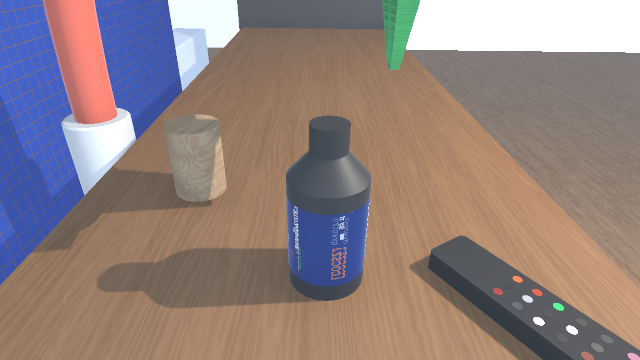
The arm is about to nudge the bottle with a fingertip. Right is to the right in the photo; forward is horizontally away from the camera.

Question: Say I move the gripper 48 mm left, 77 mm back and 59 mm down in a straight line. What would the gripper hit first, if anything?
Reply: The bottle
